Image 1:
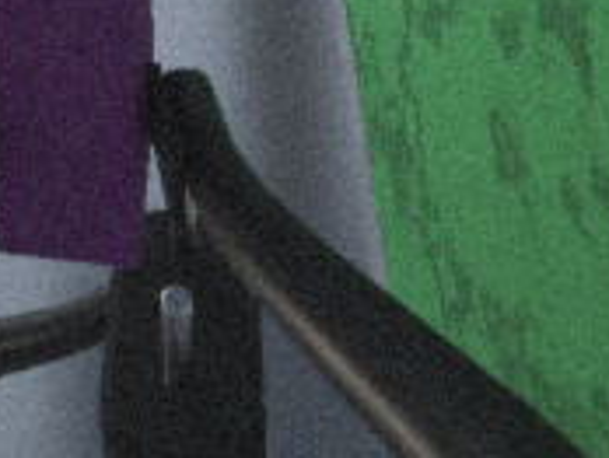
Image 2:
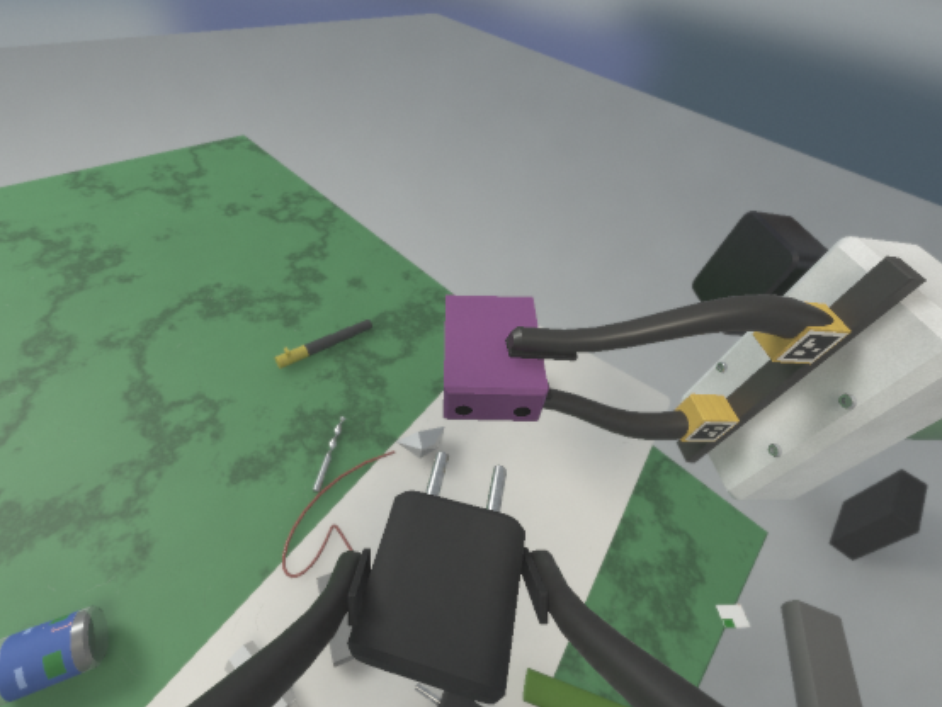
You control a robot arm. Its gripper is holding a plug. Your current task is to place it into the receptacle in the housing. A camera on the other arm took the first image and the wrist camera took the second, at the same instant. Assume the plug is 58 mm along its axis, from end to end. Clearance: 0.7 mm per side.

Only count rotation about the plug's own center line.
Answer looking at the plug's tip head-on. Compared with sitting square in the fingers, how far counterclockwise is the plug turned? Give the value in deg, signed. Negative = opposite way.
0
